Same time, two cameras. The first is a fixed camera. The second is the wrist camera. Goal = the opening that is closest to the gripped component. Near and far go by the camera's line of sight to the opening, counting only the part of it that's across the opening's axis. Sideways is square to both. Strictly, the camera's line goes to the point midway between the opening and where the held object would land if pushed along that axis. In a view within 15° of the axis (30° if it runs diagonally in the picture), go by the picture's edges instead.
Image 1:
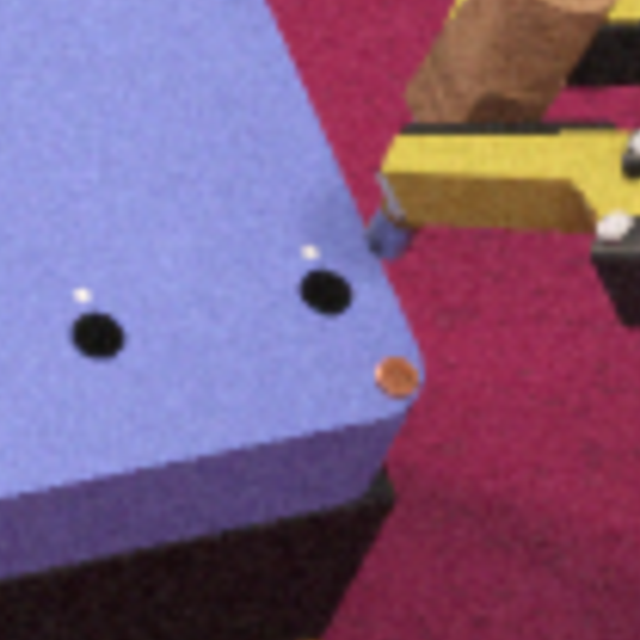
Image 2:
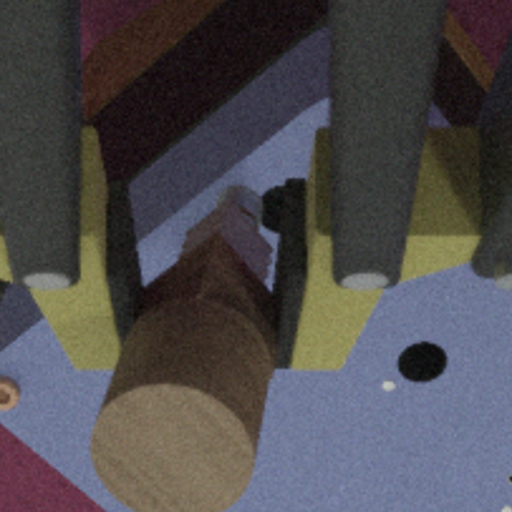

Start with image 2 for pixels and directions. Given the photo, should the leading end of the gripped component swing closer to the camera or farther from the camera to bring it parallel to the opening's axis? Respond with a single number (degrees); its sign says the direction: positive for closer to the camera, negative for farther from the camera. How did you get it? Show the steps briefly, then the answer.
If it were straight, the gripped component would be seen about 28° from end-on
It's seen about 24° from end-on
Its back end leans 28 - 24 = 4° closer to the camera, so its leading end points farther from the camera
Answer: 4

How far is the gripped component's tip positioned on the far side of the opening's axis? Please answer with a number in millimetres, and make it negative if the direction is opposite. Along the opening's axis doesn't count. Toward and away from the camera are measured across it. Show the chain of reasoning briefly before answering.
Image 2: leading end at [239, 207], opening at [283, 209]
Image 1: leading end at [385, 242], opening at [326, 292]
Let g be the gap along the axis, d the offset away from image 2's camera, and s the offset to the right in image 2
s ≈ -6.6 mm
In image 2 it looks -0.6 mm out along the axis: 0.47 g + 0.88 d + 0.03 s = -0.6
In image 1 it looks 10.3 mm out along the axis: 0.59 g - 0.02 d - 0.8 s = 10.3
Solving: g = 8.3 mm, d = -4.9 mm
Answer: -4.9

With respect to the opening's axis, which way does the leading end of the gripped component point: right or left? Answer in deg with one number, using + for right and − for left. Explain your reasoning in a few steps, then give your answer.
Leading end at [239, 207]
50 mm back along its center line: [191, 383]
If it were straight, that would be at [230, 415]
The difference has a component of 39.0 px left
At about 8.62 px/mm, that's 39.0 / 8.62 = 4.5 mm
Its back end leans asin(4.5 / 50) = 5° that way, so its leading end points right
Answer: 5
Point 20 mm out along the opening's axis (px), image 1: [361, 217]
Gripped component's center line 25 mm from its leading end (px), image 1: [450, 140]
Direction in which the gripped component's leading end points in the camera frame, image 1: [-0.33, 0.62, 0.71]
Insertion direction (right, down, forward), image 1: [-0.23, 0.59, 0.77]
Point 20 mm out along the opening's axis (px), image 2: [284, 279]
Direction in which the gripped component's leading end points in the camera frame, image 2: [0.12, -0.62, 0.77]
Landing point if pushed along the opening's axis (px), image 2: [240, 180]
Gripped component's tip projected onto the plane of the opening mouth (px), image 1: [370, 272]

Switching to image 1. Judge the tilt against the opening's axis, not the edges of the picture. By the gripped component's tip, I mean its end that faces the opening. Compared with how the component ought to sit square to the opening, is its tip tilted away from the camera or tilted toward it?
Toward it

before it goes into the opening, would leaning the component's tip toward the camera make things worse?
yes
